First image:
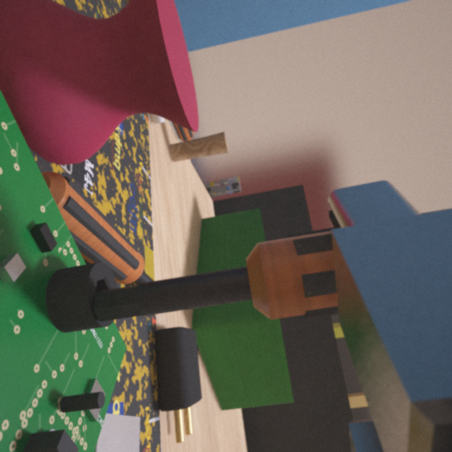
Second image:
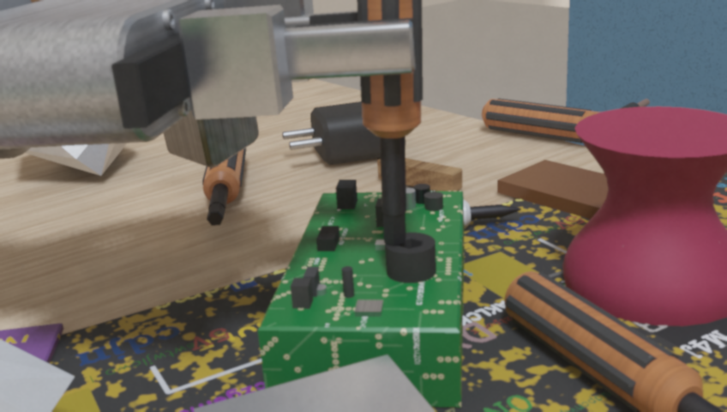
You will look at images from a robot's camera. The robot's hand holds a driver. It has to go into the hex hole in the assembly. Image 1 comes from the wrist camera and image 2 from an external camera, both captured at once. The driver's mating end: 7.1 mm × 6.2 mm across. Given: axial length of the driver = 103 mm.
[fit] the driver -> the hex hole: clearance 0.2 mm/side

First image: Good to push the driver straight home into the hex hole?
Not yet. Tilt the driver's tail end 2° to the near side, pivoting on its tip. Shift the driver 2.5 mm toward the top of the picture and 3.7 mm to the far side. Then slide it straight in.
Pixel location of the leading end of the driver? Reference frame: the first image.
(98, 306)
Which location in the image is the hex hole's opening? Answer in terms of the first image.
(104, 293)
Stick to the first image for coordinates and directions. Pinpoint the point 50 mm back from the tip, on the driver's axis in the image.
(327, 270)
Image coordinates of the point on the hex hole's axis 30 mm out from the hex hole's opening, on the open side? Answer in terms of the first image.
(231, 273)
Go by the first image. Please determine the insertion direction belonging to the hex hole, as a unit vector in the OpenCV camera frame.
[-0.98, 0.17, 0.11]
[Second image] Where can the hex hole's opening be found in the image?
(410, 242)
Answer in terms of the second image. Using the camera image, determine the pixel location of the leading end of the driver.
(395, 241)
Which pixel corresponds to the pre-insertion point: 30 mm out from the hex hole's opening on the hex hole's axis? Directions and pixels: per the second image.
(405, 144)
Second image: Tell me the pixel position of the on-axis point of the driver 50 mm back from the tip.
(390, 74)
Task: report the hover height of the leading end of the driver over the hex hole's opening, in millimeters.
0.3 mm
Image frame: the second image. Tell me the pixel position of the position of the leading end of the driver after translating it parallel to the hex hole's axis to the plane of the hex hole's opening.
(395, 242)
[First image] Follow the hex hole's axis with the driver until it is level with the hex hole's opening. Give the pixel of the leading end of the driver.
(97, 306)
